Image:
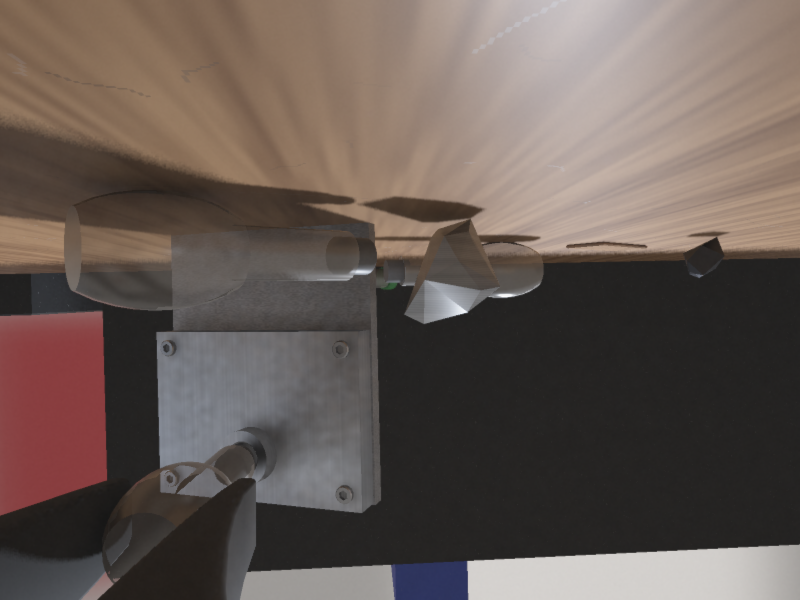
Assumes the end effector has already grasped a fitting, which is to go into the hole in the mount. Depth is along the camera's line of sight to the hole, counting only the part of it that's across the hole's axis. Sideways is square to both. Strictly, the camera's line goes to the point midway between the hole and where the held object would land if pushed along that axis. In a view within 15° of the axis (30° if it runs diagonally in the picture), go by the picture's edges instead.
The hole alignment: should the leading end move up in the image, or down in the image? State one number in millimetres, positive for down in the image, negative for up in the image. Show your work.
Leading end at (239, 460), hole at (242, 458)
Gap along the axis ≈ 1.7 mm
Pushed straight in, it lands at (242, 459)
Its miss has a component of 0.3 px down in the image
Scale that way ≈ 3.15 px/mm
Offset = 0.3 / 3.15 = 0.1 mm
So: -0.1

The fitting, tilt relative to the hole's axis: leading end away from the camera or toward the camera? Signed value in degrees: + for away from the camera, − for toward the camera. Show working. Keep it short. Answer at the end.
If it were straight, the fitting would be seen about 37° from end-on
It's seen about 20° from end-on
Its rear end leans 37 - 20 = 17° toward the camera, so its leading end points away from the camera
So: 17

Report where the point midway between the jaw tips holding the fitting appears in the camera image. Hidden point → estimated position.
(185, 510)

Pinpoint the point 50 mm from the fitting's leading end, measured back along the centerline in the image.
(183, 516)

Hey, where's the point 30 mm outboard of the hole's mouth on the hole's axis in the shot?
(179, 487)

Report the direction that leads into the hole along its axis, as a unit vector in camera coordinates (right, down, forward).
[0.33, -0.01, 0.94]

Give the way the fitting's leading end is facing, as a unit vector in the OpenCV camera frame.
[0.00, 0.00, 1.00]

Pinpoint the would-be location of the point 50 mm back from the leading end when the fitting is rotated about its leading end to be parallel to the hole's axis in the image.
(119, 515)
